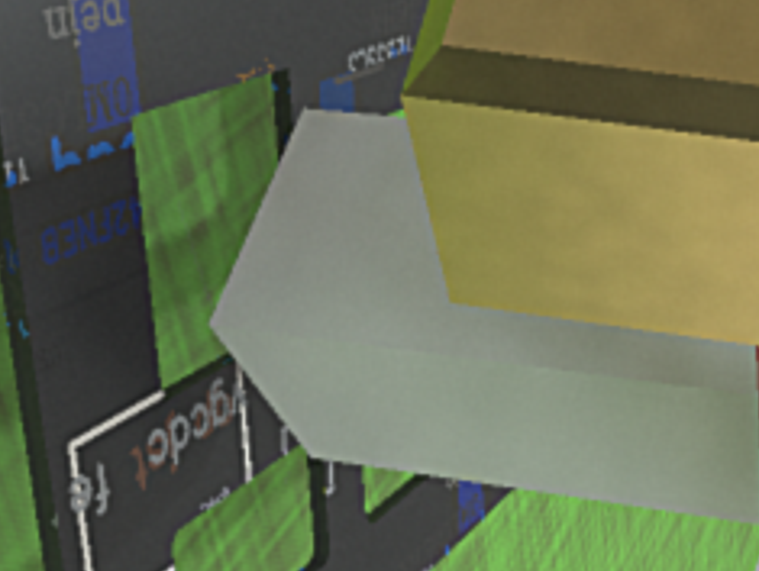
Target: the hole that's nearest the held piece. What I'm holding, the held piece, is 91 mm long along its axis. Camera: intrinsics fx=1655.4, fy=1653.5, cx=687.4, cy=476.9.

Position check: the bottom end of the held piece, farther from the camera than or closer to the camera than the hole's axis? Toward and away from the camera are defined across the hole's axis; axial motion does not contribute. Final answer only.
farther
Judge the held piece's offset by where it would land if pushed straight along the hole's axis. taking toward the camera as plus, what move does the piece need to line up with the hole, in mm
+1.8 mm
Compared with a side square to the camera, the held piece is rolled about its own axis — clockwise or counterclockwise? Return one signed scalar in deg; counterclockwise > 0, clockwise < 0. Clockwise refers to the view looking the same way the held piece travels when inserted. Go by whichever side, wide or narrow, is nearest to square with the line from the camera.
-31
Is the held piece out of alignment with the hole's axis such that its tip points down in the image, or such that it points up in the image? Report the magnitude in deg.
0°
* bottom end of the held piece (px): [307, 288]
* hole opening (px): [228, 228]
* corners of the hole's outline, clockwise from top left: [131, 116], [288, 67], [307, 318], [163, 402]
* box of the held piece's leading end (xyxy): [208, 108, 388, 457]
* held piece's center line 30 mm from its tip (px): [585, 322]
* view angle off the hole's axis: 58°
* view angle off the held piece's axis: 61°
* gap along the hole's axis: 8.5 mm
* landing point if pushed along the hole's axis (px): [233, 279]
